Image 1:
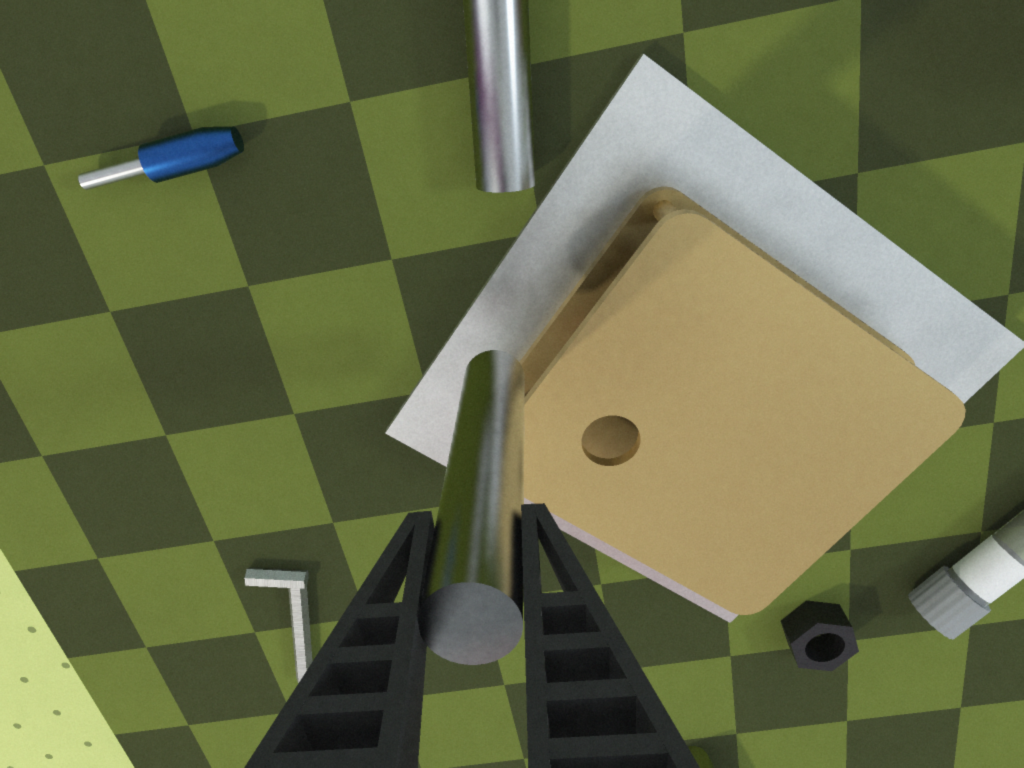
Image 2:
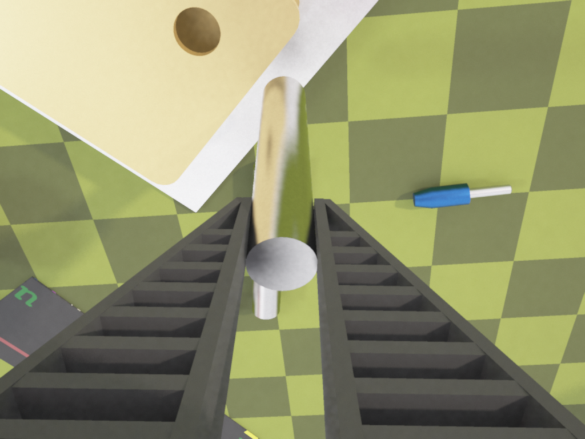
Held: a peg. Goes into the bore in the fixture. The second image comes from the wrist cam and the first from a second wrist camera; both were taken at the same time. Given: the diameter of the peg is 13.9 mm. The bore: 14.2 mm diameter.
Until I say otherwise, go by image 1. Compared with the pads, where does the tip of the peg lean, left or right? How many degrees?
1° right
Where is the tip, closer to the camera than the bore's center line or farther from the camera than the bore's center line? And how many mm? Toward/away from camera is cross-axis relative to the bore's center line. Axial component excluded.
20 mm closer
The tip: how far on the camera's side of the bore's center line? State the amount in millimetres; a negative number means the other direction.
20
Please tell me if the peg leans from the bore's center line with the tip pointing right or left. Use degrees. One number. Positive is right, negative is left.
1
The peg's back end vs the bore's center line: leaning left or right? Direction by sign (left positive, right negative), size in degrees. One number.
1
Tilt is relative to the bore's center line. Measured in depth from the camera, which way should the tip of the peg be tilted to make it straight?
Toward the camera
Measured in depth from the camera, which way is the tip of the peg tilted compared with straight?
Away from the camera
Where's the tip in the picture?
[494, 378]
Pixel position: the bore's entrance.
[610, 441]
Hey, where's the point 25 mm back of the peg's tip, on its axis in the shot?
[489, 428]
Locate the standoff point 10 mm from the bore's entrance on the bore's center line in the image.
[616, 463]
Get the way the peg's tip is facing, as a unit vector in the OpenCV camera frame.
[0.03, -0.40, 0.91]
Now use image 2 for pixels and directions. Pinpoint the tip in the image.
[283, 97]
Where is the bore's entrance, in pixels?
[197, 32]
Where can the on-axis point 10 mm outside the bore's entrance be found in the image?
[191, 41]
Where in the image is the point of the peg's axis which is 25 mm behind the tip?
[283, 132]
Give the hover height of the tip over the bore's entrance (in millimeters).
0
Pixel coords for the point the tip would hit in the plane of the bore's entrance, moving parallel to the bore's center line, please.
[284, 96]
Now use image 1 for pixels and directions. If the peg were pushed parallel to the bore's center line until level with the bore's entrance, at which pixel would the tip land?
[494, 377]
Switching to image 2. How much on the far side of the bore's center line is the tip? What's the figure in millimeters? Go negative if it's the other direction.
10
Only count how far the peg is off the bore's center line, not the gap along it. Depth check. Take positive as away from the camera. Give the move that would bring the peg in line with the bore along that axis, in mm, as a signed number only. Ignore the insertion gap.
-10
